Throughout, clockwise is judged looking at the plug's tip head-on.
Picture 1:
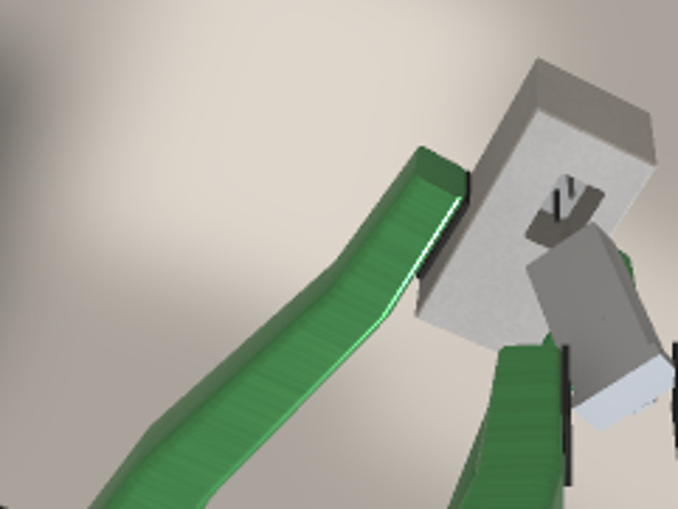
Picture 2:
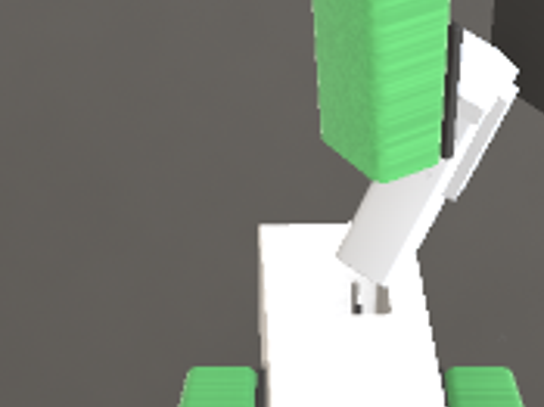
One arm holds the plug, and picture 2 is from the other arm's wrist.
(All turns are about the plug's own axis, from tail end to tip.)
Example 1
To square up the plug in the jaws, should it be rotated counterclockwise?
Yes
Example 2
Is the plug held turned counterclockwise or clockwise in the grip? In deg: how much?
30° clockwise
